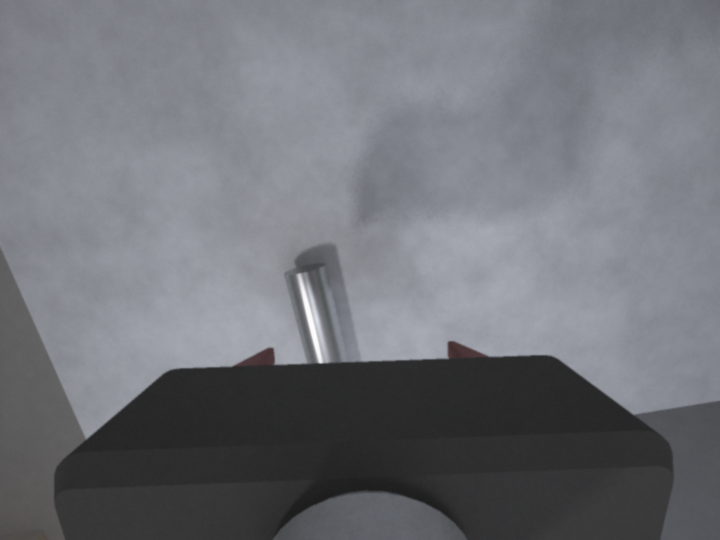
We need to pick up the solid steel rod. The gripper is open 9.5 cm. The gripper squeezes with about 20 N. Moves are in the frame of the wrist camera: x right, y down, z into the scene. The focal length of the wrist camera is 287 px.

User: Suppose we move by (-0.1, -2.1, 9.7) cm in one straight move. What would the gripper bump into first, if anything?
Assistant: The solid steel rod

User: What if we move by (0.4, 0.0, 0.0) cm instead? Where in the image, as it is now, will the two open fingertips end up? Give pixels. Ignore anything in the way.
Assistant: (281, 354) and (453, 348)

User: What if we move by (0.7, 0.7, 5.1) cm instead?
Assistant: (305, 343) and (435, 339)
